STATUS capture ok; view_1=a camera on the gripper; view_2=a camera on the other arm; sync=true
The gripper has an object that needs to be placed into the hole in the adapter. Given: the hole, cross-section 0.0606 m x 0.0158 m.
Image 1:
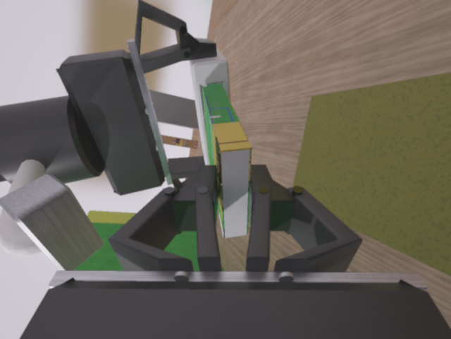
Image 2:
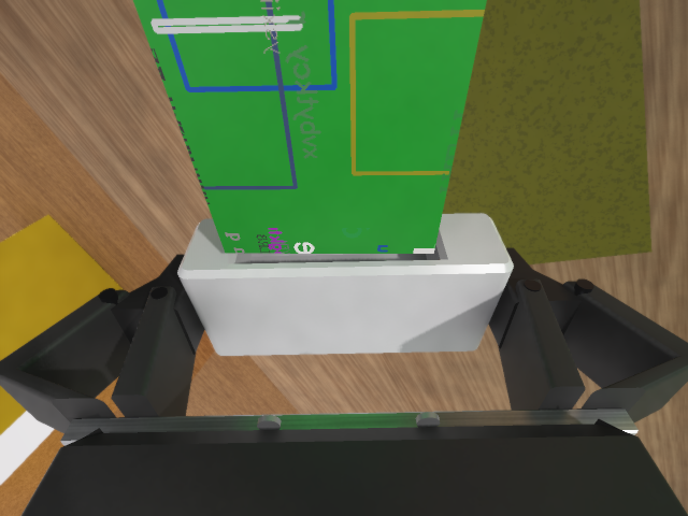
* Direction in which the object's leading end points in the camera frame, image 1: [-0.16, -0.59, 0.79]
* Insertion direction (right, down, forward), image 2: [0.02, 0.71, 0.70]
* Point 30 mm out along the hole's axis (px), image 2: (333, 149)
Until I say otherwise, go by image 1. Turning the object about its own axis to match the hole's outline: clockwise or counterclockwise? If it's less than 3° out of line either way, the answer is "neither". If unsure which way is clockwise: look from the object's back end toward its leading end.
neither
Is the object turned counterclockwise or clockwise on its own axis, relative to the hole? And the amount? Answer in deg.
Clockwise, 2°
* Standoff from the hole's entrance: 2.9 mm
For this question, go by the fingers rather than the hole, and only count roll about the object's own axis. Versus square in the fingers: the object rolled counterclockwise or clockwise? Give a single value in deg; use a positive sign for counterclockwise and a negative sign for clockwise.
0
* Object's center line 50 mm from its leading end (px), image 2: (316, 51)
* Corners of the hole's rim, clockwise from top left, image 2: (243, 225), (431, 221), (441, 255), (233, 259)
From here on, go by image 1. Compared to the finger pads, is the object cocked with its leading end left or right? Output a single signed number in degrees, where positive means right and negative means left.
-10
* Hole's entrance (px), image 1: (216, 121)
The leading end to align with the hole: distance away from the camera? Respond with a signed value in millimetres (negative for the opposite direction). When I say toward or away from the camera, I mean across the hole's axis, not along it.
+2.4
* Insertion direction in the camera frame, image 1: [-0.17, -0.59, 0.79]
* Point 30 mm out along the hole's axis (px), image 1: (221, 140)
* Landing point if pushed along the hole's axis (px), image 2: (330, 243)
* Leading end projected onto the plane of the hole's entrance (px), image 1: (213, 119)
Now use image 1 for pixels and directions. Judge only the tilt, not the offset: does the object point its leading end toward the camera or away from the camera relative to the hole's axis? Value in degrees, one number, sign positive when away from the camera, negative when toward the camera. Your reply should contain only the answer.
+1
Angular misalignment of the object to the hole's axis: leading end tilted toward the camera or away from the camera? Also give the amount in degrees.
Away, 1°
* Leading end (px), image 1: (214, 121)
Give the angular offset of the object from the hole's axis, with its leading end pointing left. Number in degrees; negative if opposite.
-1
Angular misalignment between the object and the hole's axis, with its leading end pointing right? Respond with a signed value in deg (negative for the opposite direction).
+1
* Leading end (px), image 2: (329, 236)
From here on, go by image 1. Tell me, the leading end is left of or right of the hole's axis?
Left
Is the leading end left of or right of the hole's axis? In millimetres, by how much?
Left, 1.3 mm
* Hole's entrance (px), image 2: (337, 239)
